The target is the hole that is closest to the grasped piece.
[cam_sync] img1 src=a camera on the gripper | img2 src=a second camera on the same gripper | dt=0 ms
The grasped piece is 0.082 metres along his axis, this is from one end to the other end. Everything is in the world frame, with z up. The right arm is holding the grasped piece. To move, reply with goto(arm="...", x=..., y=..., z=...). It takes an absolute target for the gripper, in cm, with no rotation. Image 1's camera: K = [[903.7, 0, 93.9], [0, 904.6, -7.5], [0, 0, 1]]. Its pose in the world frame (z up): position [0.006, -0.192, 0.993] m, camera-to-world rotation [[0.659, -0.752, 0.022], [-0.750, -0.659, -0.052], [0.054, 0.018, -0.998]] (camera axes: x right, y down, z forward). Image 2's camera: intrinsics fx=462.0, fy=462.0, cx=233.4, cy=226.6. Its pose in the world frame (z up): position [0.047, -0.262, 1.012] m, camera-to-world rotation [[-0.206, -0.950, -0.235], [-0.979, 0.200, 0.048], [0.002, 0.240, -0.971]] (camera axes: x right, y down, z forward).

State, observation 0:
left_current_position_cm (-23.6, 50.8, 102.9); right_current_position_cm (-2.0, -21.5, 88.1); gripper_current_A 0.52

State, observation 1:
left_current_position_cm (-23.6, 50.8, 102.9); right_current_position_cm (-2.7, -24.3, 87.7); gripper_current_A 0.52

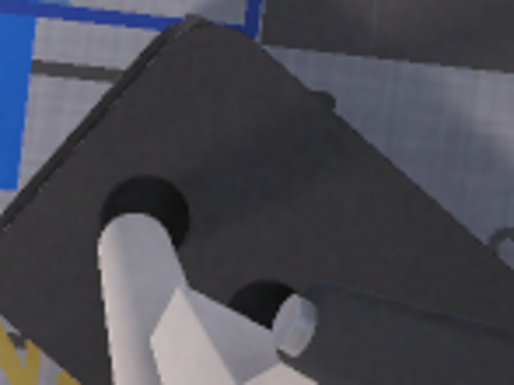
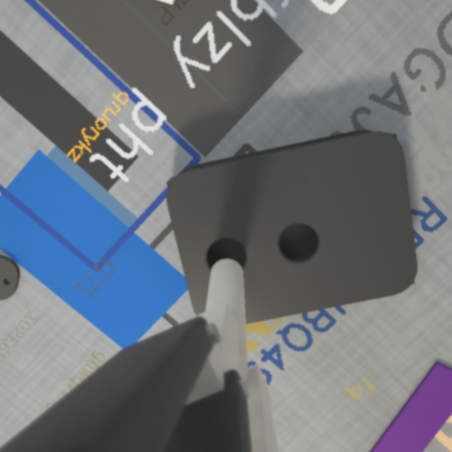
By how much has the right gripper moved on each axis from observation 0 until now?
(-0.7, -2.8, -0.4)
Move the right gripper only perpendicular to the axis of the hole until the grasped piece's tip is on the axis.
goto(arm="right", x=-2.2, y=-24.4, z=87.7)
